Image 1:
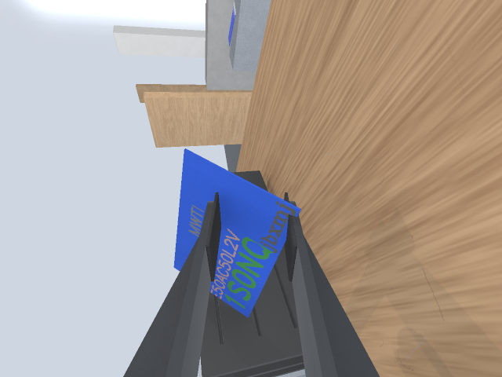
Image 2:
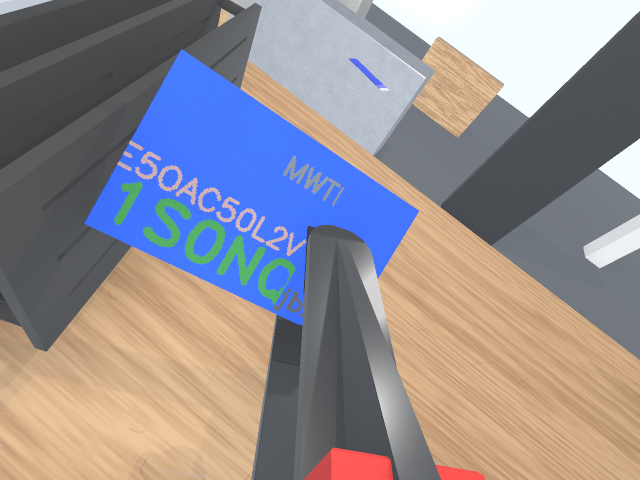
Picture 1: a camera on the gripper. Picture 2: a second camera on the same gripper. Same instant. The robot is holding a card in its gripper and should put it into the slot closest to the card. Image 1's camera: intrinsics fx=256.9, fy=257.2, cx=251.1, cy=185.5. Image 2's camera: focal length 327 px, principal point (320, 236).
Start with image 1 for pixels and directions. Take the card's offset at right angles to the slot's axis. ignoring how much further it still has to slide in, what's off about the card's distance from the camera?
it's too far
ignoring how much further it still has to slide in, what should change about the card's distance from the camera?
make it closer
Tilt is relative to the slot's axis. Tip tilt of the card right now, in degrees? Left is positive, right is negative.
+8°
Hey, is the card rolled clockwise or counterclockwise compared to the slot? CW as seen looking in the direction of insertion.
counterclockwise
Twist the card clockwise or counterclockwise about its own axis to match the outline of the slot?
clockwise
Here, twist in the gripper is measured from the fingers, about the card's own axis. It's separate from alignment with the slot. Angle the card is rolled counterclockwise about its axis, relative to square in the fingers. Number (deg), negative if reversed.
-28
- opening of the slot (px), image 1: (215, 294)
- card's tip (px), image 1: (209, 291)
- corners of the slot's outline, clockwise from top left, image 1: (209, 255), (212, 255), (224, 343), (220, 344)
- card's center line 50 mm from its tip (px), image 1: (223, 236)
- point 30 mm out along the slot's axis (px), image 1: (215, 266)
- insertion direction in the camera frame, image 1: [-0.09, 0.75, 0.65]
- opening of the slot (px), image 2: (120, 144)
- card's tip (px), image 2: (132, 137)
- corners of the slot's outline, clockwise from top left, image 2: (43, 205), (170, 100), (169, 105), (45, 211)
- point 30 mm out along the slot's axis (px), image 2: (223, 192)
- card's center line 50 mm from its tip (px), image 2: (290, 227)
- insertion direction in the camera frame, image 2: [-0.89, -0.41, -0.18]
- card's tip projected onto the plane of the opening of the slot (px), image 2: (122, 132)
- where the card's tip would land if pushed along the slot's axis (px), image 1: (209, 293)
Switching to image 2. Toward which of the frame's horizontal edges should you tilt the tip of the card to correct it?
Toward the bottom edge
